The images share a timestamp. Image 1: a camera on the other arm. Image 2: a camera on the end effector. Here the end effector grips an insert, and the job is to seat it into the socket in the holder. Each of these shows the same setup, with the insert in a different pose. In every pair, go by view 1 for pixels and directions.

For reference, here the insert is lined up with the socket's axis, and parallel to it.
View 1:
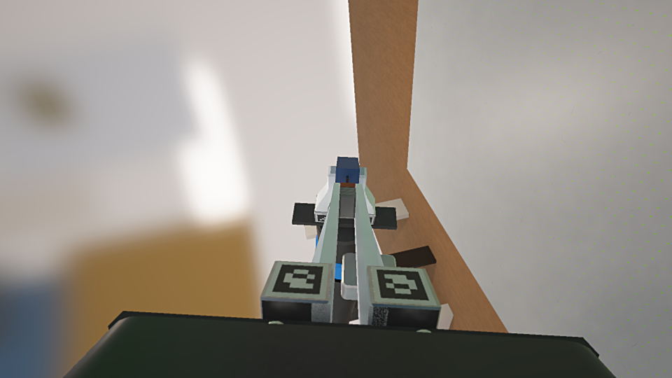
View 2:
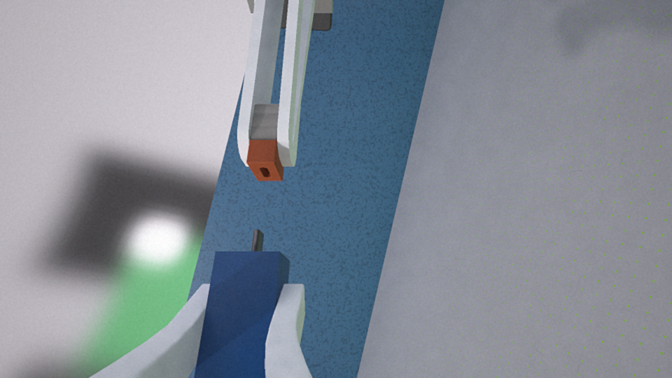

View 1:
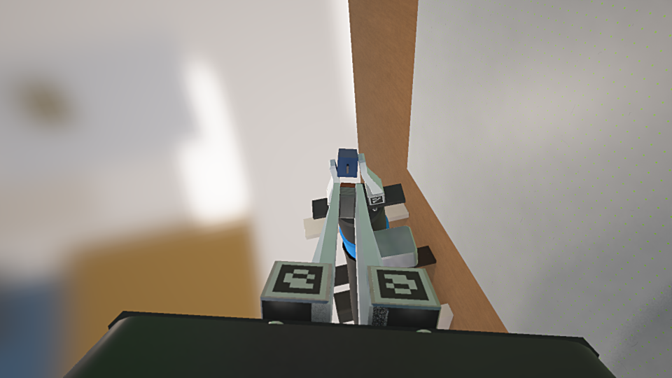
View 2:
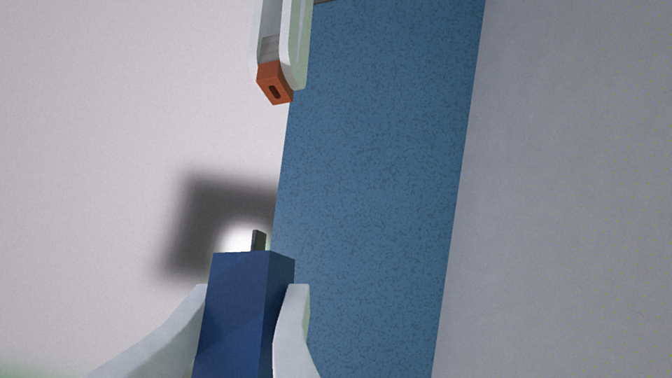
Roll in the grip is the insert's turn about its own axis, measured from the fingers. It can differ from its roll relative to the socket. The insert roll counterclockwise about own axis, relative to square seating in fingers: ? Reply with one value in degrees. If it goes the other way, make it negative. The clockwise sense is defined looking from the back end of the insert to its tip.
15
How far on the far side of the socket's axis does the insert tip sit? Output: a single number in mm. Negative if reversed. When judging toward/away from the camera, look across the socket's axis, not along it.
0.1
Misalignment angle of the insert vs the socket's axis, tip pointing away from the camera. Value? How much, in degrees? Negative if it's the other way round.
0
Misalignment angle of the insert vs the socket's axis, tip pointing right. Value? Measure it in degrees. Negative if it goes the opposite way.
0
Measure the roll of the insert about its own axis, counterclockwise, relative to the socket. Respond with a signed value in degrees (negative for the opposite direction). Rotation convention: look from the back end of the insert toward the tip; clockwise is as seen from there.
0
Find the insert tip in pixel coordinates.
(347, 169)
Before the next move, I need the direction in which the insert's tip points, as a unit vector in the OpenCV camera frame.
[-0.03, 0.33, -0.94]

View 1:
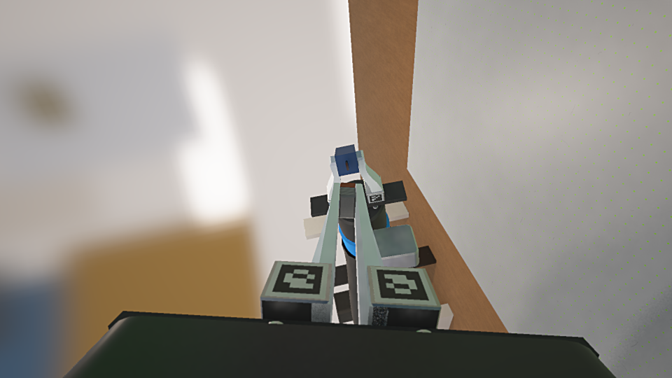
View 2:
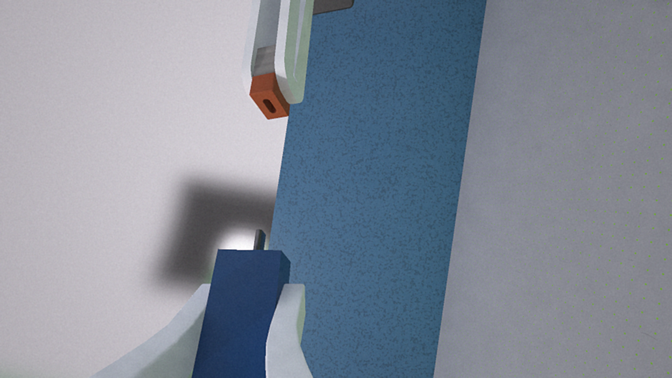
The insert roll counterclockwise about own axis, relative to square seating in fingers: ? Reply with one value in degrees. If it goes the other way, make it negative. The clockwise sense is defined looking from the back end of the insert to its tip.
0
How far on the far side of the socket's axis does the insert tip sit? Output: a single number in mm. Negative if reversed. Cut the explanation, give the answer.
-5.3
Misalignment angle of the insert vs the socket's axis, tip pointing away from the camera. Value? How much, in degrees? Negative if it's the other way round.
-1
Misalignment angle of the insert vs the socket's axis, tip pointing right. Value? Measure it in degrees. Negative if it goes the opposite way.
1
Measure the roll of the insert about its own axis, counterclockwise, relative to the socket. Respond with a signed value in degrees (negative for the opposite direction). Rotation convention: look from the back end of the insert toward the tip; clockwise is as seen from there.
-14
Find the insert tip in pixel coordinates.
(347, 166)
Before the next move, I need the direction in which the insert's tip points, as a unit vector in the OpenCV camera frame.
[-0.03, 0.32, -0.95]

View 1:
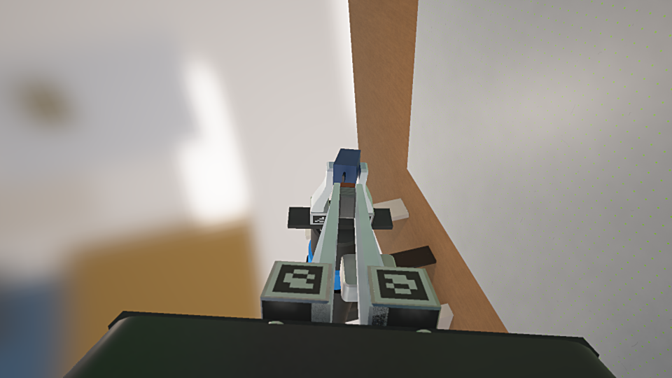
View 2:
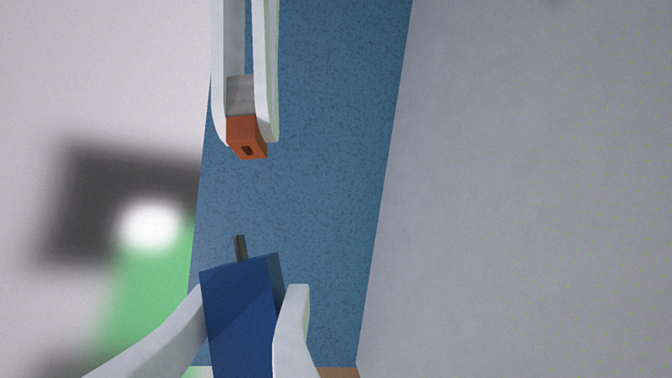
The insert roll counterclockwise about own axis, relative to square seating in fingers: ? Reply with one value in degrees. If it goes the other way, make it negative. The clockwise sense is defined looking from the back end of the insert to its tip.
-2
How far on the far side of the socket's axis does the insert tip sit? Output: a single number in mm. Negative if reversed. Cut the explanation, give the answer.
-0.2
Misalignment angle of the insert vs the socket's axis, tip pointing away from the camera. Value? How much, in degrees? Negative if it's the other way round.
8
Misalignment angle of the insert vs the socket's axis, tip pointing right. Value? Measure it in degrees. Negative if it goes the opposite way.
-7
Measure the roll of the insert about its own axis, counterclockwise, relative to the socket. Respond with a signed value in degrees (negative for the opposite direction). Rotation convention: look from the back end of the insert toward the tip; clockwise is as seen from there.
0
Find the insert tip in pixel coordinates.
(343, 180)
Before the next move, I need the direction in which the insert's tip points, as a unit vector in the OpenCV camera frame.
[-0.16, 0.45, -0.88]
